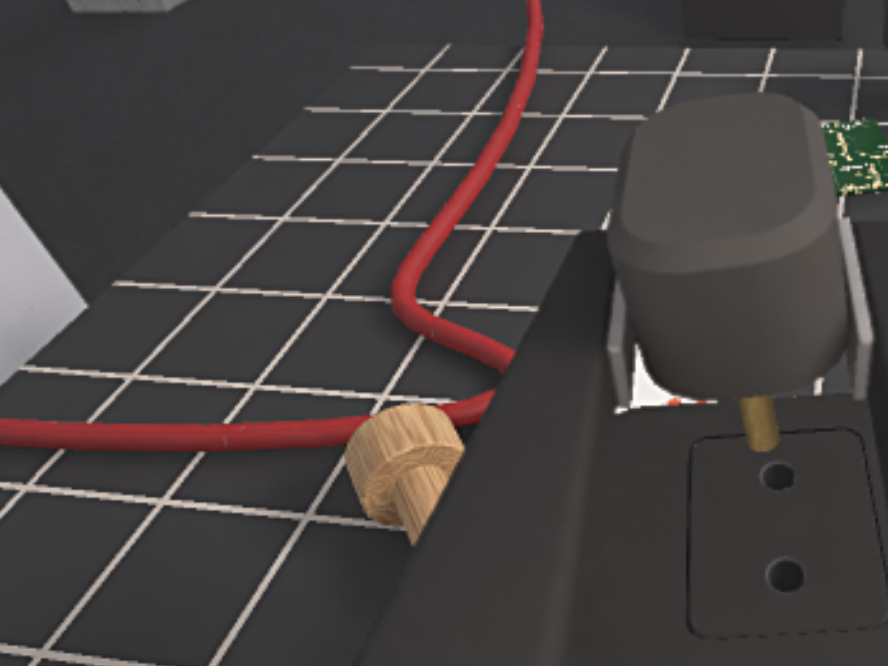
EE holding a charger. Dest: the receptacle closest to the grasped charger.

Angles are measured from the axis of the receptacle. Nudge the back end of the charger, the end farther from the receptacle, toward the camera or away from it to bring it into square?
Toward the camera
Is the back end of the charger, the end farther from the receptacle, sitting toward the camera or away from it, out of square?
Away from it
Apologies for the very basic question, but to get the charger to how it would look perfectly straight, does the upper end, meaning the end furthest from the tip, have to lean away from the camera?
No
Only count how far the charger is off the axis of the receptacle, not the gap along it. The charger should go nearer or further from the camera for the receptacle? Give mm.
Nearer, 2 mm.
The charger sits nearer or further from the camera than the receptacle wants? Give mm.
Further, 2 mm.
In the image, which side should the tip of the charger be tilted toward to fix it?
Left
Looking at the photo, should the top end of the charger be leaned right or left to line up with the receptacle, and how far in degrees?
Right, 5°
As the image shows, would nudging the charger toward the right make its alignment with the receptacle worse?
No
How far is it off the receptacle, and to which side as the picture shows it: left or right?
2 mm to the left
